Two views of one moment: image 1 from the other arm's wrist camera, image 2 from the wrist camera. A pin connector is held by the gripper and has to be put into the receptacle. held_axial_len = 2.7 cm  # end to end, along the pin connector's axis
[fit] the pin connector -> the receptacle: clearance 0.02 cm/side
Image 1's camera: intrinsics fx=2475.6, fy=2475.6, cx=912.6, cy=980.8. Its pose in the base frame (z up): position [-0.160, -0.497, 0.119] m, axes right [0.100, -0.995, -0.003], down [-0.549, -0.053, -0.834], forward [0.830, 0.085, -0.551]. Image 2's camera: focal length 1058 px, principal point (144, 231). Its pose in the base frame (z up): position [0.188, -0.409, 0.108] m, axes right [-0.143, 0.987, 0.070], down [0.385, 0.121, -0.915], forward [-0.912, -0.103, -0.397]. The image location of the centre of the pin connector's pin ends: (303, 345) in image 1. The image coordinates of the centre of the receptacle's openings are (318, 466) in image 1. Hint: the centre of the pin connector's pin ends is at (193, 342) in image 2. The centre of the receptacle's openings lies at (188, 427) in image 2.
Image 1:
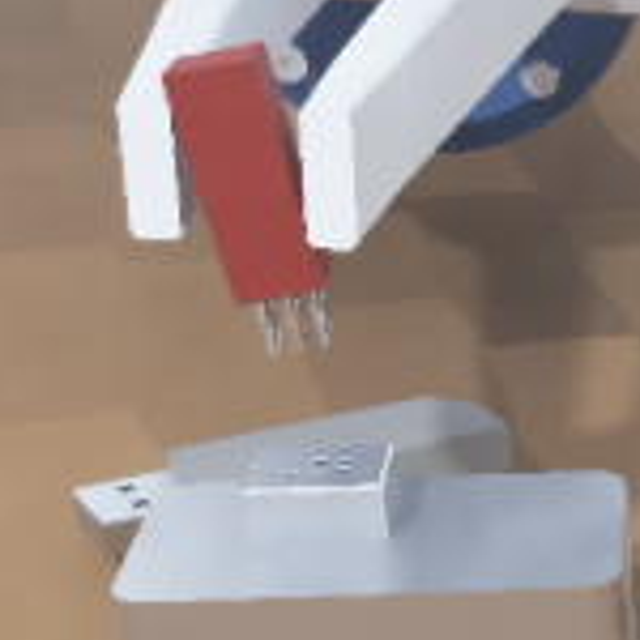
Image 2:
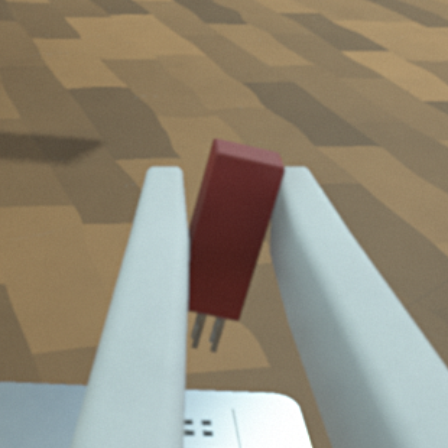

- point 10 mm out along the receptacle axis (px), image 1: (304, 369)
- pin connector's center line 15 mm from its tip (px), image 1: (254, 190)
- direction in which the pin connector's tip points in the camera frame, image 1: [0.17, 0.81, 0.56]
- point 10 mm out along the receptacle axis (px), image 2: (195, 363)
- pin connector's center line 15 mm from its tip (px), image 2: (223, 240)
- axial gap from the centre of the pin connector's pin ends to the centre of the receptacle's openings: 0.0127 m
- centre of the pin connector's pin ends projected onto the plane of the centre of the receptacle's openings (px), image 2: (185, 423)
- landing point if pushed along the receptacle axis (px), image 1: (321, 470)

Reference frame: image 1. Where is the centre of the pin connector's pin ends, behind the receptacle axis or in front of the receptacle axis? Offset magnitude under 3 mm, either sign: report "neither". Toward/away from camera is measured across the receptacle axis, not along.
neither

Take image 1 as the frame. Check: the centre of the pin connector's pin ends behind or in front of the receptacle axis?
in front

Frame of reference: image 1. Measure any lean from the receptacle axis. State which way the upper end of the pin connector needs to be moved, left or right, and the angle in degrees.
Right, 9 degrees

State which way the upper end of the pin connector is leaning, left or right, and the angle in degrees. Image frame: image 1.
Left, 9 degrees

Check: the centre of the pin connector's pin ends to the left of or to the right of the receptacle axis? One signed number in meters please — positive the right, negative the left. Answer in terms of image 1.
0.0002

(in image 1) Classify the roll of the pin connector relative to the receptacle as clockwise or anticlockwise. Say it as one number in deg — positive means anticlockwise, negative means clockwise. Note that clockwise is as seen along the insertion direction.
-2

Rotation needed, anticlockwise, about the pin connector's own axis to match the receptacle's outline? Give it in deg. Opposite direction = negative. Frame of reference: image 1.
2
